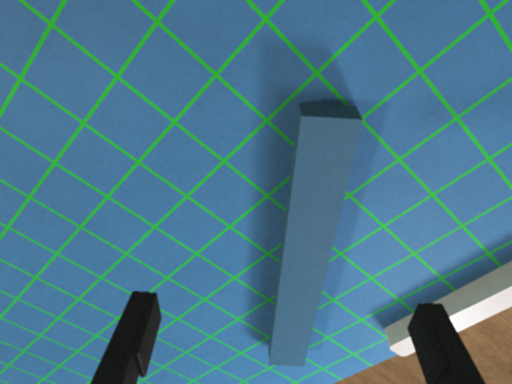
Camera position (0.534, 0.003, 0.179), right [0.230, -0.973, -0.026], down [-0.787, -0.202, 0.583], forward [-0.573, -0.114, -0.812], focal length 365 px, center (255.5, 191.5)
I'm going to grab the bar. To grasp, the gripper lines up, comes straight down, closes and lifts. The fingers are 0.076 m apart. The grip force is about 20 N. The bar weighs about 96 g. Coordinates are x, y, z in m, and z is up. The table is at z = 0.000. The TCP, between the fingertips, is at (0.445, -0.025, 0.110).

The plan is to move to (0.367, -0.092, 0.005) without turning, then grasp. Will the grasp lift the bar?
No

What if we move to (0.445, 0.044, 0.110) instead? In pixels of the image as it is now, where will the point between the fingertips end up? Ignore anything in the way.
(48, 269)

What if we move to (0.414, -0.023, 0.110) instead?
(255, 361)

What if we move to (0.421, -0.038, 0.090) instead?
(300, 308)

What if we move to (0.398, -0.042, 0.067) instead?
(290, 297)

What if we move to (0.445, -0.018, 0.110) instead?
(261, 306)

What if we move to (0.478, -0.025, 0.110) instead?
(322, 229)

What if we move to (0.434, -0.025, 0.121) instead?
(276, 364)

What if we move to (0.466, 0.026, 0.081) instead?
(146, 166)
